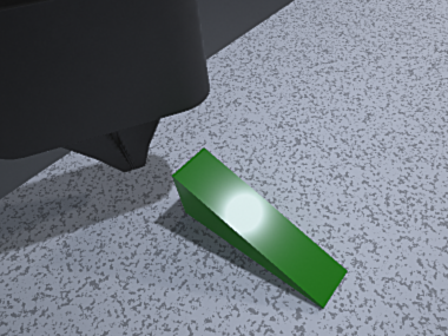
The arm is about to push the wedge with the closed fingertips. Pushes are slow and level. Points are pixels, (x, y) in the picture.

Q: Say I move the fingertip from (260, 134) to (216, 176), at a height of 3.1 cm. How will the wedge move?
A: It slides, and turns counterclockwise by about 15° (seen from above).
